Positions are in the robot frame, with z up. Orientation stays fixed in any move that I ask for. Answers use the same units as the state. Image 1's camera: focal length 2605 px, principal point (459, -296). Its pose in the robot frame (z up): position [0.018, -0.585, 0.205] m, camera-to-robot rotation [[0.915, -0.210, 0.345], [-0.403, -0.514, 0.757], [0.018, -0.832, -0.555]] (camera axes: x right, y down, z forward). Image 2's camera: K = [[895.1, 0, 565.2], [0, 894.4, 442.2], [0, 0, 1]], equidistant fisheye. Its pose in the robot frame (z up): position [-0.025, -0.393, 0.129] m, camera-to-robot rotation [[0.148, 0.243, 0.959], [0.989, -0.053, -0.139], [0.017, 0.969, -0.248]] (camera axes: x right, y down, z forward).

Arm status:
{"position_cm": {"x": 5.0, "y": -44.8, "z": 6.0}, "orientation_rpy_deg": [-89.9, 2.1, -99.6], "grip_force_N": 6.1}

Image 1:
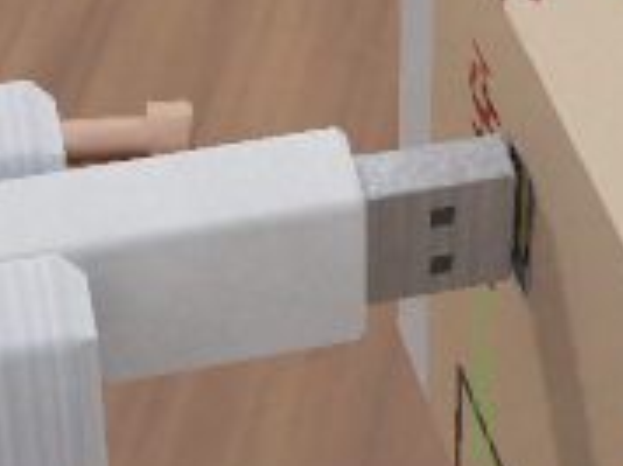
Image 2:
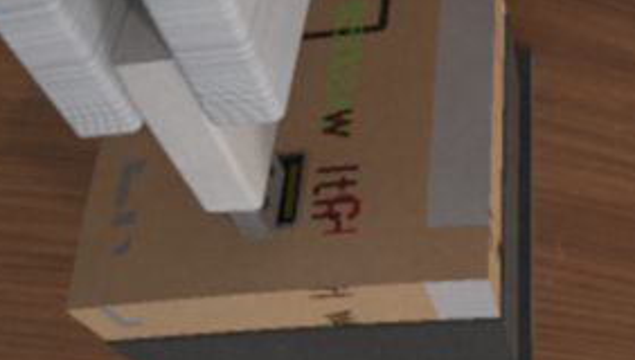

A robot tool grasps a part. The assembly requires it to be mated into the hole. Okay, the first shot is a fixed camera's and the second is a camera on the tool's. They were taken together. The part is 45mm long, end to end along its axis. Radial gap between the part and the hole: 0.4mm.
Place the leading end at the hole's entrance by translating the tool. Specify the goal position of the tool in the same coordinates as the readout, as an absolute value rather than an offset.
{"x": 5.2, "y": -44.6, "z": 5.6}
